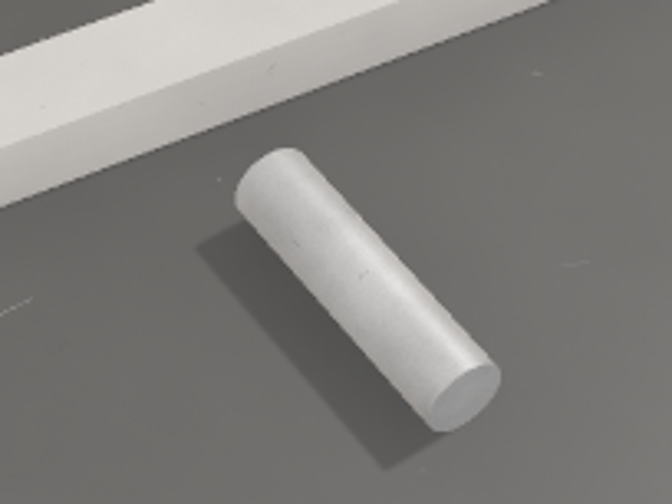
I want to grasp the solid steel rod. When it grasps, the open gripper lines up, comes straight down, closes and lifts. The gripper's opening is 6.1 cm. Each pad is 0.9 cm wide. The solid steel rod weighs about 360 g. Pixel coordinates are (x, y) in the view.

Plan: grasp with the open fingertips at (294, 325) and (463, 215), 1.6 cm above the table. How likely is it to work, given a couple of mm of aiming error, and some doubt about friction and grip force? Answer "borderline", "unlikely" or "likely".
borderline
